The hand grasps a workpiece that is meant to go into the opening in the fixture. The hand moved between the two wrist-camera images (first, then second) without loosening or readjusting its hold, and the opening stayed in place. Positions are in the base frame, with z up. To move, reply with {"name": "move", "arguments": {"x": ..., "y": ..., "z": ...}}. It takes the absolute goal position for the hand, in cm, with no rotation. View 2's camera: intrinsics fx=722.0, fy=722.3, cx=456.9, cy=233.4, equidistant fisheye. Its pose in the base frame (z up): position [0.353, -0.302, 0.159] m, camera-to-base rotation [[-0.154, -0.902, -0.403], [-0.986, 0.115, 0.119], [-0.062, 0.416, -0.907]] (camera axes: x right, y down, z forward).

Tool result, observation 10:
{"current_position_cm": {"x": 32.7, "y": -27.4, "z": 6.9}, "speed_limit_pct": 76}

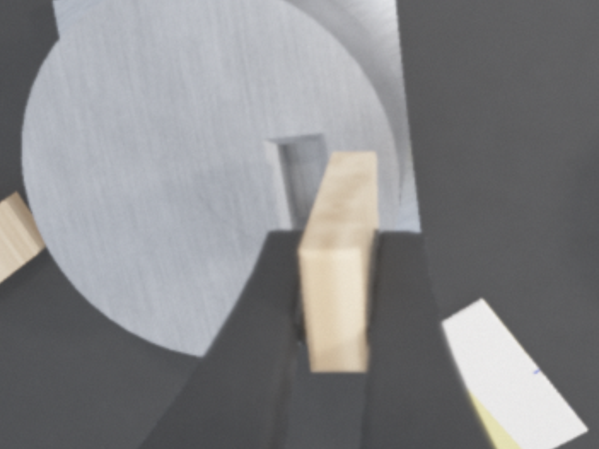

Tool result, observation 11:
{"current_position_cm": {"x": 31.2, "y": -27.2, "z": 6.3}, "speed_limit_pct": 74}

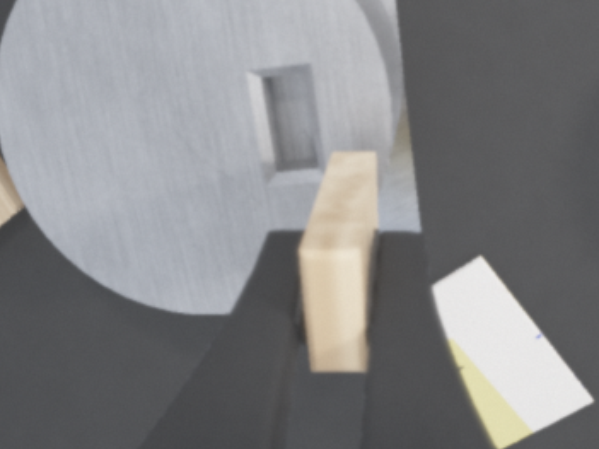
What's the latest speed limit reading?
74%
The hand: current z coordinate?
6.3
